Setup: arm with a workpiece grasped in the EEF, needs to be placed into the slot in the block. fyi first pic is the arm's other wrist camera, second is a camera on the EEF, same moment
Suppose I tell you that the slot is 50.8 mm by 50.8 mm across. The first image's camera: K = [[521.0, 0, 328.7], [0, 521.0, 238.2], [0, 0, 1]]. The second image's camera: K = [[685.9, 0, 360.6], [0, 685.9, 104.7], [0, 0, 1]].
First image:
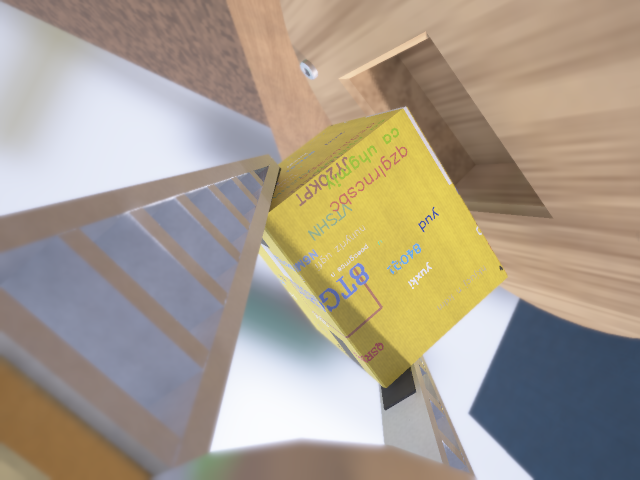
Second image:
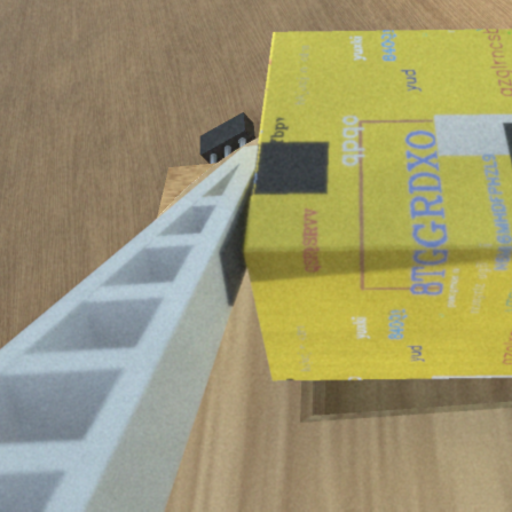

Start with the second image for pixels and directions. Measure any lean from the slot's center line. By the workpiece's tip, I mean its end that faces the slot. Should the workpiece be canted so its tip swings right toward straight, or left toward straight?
Right
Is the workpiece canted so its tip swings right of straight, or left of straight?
Left
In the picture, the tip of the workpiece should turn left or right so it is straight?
right
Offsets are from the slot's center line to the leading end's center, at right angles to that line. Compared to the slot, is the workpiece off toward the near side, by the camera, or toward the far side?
Toward the near side, 4 mm.
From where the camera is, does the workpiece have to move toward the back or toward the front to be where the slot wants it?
back
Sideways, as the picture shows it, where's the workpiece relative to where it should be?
Too far left
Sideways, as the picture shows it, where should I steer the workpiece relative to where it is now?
Further right
